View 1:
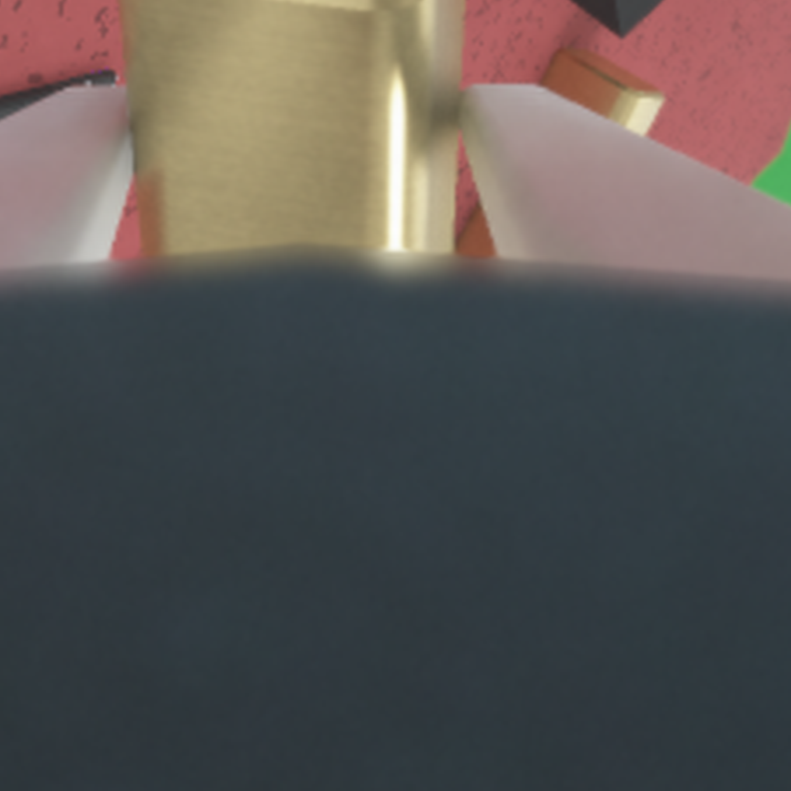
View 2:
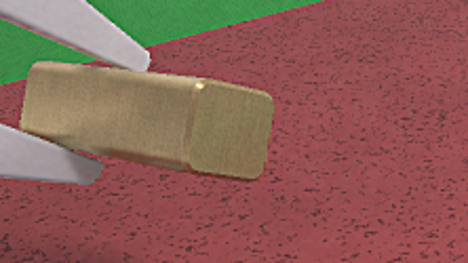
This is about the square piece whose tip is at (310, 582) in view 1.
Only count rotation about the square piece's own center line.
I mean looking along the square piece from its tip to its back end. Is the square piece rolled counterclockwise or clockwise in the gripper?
counterclockwise
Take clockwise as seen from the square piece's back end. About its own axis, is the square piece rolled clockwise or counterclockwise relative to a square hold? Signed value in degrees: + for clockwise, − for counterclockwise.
14
